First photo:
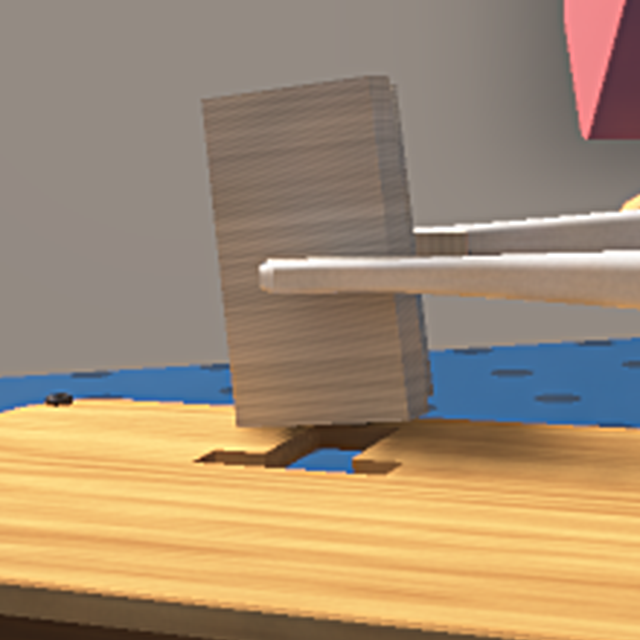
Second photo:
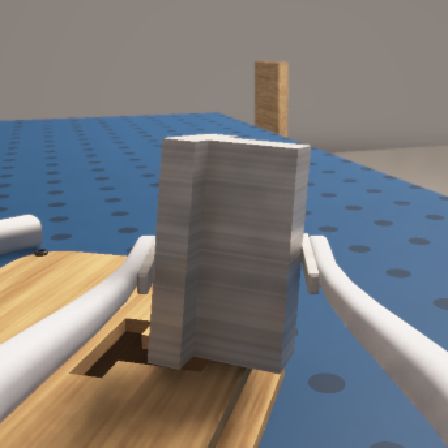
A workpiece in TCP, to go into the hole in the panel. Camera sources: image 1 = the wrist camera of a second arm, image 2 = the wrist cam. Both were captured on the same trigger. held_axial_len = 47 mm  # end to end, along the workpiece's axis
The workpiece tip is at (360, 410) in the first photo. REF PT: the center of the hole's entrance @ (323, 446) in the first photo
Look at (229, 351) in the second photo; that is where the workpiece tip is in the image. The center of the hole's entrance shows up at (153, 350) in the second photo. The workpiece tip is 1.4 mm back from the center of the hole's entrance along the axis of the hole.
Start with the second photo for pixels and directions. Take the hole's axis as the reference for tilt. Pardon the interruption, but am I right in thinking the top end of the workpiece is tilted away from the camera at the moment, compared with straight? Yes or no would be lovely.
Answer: Yes

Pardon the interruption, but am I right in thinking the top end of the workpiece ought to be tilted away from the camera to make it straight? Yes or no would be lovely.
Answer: No

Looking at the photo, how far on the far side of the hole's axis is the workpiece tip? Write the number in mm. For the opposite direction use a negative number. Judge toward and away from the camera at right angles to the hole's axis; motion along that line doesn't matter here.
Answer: -4.9

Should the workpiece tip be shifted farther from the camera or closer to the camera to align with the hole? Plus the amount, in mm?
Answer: 4.9 mm farther

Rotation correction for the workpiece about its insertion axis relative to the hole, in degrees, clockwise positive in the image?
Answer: -4

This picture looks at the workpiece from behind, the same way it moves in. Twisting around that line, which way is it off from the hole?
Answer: Clockwise.

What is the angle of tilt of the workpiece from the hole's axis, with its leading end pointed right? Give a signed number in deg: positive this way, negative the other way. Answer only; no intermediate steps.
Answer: -5
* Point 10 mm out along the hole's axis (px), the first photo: (320, 371)
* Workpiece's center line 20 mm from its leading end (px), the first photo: (344, 270)
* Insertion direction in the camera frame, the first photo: [0.04, 1.00, -0.03]
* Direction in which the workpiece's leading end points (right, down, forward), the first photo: [0.11, 0.99, -0.13]
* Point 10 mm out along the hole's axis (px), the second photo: (152, 308)
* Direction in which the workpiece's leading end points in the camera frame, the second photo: [-0.08, 1.00, 0.06]
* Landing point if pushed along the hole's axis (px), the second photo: (229, 356)
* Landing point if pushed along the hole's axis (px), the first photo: (360, 419)
